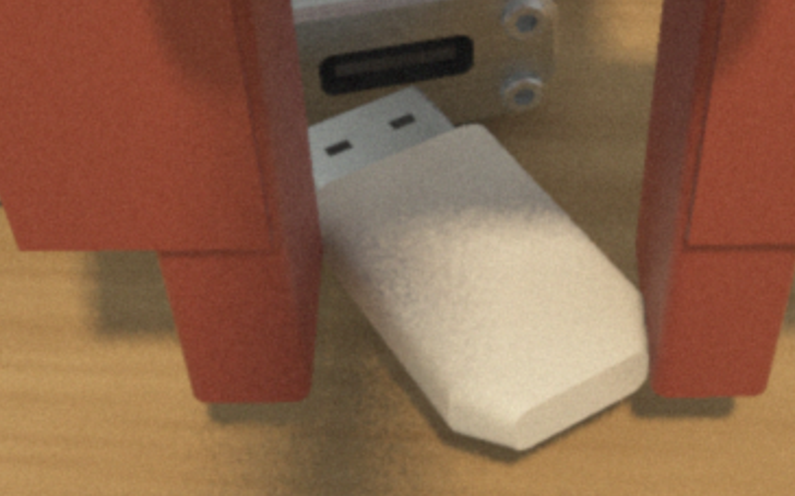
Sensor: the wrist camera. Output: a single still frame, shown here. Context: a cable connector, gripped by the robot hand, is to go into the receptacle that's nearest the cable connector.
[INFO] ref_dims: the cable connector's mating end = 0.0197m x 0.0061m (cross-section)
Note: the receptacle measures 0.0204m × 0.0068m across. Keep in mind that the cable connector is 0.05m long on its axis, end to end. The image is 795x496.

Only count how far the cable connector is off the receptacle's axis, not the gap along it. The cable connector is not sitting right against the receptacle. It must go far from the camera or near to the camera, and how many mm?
Far from the camera, by 2 mm.

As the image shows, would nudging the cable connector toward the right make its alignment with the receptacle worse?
No

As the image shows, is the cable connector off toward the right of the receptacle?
No

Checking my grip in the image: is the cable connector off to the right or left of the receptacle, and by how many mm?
Left, 8 mm

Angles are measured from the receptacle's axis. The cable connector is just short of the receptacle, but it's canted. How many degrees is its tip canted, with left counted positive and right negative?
+18°

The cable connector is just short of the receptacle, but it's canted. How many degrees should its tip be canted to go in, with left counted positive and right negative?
-18°
